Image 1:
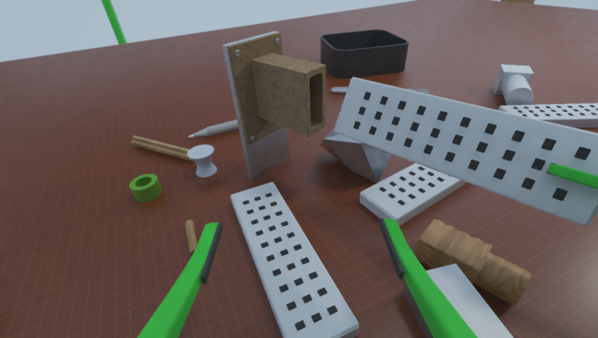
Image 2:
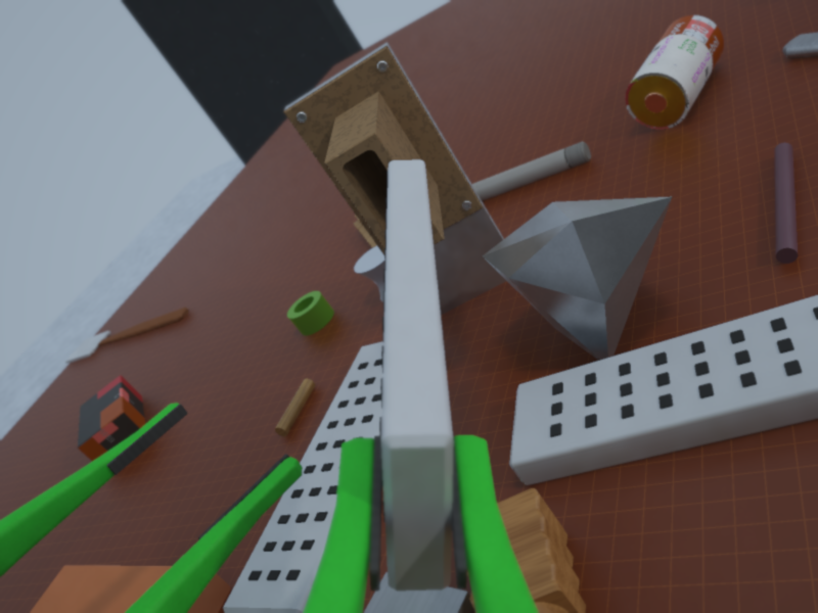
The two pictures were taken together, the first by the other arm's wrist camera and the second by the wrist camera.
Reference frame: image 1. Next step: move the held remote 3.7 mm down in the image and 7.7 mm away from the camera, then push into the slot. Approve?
No. That move goes the wrong way. Roll the held remote 30° counterclockwise, as seen from its rear end. Move the held remote 3.7 mm down in the image and 7.7 mm toward the camera. Then slide it straight in.
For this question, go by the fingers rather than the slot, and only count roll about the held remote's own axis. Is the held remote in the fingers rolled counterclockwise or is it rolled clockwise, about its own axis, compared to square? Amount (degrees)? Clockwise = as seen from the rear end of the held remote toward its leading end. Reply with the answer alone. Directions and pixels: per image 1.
0°
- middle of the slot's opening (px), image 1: [316, 102]
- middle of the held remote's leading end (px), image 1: [345, 106]
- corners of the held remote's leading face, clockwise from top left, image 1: [350, 78], [357, 82], [340, 131], [333, 129]
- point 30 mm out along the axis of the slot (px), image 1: [350, 113]
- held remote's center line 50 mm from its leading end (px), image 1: [413, 126]
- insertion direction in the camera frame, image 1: [-0.73, -0.37, 0.58]
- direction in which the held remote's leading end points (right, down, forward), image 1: [-0.73, -0.37, 0.58]
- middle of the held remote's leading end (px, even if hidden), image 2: [407, 213]
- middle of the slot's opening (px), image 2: [386, 202]
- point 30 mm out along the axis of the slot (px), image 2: [385, 237]
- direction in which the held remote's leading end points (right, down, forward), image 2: [-0.02, -0.51, 0.86]
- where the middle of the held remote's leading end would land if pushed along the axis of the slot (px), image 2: [406, 192]
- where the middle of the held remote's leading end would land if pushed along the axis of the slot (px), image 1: [324, 99]
